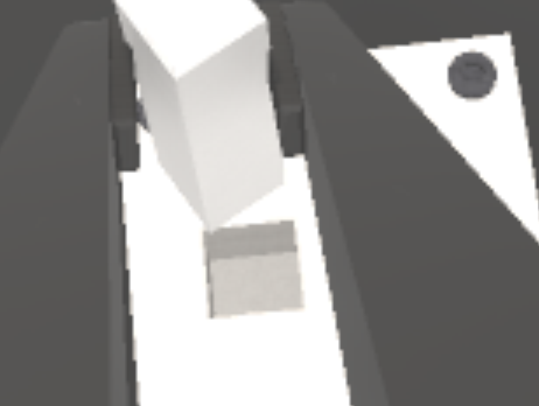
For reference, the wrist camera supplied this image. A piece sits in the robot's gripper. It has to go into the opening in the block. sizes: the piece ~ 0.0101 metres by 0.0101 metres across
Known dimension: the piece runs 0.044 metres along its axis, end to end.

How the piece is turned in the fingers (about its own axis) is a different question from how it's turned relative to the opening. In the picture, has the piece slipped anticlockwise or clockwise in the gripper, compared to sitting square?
anticlockwise

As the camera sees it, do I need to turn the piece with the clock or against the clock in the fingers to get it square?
with

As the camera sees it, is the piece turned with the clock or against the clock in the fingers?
against

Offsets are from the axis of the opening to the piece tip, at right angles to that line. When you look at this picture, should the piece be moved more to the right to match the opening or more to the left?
right

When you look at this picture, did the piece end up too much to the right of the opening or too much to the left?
left

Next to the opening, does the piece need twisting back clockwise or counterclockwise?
clockwise

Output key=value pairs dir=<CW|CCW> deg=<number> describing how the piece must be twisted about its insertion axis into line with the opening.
dir=CW deg=29.1

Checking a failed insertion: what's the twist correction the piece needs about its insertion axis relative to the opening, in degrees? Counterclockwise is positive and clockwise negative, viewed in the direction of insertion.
-29.1°

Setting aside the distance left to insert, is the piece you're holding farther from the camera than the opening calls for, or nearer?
Farther

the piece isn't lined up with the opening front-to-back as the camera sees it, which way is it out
back, away from the camera
